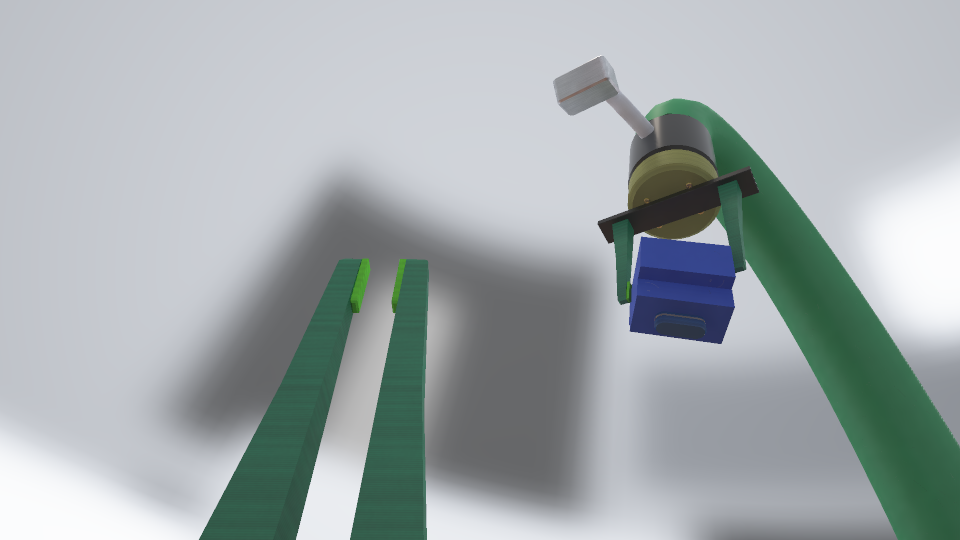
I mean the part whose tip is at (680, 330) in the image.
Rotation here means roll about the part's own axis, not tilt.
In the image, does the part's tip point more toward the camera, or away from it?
toward
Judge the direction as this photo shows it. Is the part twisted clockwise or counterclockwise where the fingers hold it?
clockwise
